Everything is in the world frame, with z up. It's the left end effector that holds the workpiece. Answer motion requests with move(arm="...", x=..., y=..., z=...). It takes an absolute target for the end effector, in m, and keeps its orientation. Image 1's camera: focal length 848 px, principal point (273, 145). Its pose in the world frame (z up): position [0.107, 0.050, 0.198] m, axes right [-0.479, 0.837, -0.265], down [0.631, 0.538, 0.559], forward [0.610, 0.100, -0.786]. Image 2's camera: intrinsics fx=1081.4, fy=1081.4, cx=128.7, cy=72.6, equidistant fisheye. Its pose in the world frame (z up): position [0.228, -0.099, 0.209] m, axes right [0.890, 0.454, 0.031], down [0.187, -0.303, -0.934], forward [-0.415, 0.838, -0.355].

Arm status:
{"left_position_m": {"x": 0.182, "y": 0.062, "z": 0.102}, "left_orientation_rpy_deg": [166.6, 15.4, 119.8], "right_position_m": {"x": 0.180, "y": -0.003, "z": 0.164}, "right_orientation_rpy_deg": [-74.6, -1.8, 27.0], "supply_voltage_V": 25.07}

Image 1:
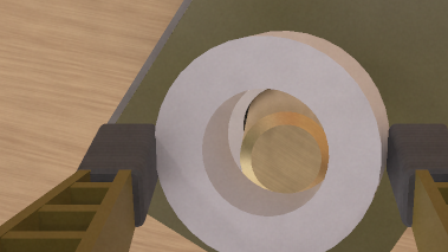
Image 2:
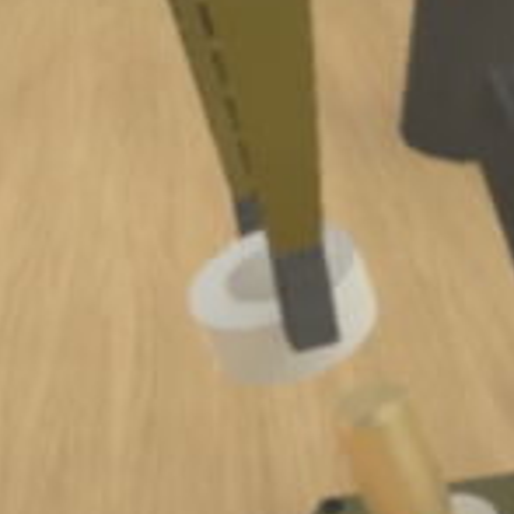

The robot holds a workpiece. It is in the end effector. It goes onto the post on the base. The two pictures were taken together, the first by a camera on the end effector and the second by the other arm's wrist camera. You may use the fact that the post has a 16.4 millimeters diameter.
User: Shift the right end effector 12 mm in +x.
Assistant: move(arm="right", x=0.192, y=-0.003, z=0.164)
